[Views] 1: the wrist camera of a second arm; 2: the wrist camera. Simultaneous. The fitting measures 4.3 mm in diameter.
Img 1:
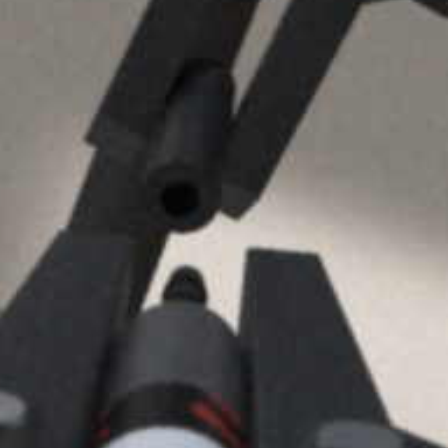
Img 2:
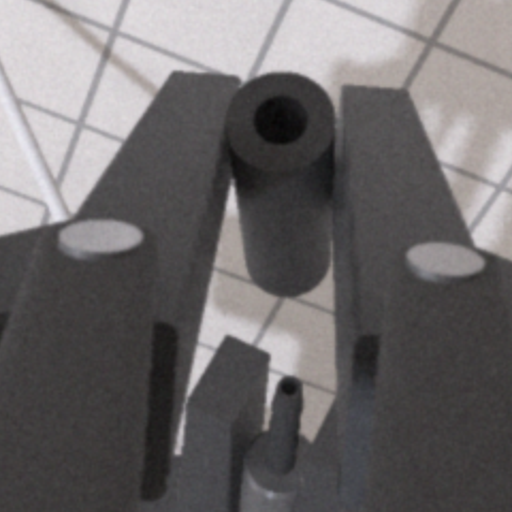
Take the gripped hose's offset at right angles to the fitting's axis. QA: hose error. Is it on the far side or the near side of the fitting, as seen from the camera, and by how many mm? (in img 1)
Near side, 0.7 mm
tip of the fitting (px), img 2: (289, 387)

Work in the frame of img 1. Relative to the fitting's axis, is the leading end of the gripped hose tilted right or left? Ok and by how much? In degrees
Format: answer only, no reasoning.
left, 2°

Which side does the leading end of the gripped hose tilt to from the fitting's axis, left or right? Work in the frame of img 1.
left
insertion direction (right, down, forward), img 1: [0.05, 0.18, -0.98]
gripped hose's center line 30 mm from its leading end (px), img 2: (282, 141)
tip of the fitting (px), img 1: (186, 282)

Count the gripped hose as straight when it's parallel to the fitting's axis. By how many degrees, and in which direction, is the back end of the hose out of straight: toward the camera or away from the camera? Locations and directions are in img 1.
14°, toward the camera

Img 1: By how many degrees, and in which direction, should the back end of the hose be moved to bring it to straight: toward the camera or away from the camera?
14°, away from the camera
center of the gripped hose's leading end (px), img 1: (179, 199)
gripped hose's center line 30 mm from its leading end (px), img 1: (200, 100)
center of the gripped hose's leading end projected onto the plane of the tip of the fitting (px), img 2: (274, 387)
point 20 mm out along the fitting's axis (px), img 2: (299, 304)
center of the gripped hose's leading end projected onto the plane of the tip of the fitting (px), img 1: (168, 273)
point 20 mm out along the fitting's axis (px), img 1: (191, 228)
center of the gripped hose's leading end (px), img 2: (288, 256)

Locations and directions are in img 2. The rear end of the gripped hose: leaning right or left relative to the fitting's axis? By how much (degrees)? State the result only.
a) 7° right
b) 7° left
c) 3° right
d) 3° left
d

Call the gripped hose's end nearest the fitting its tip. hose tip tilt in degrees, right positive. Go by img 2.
3
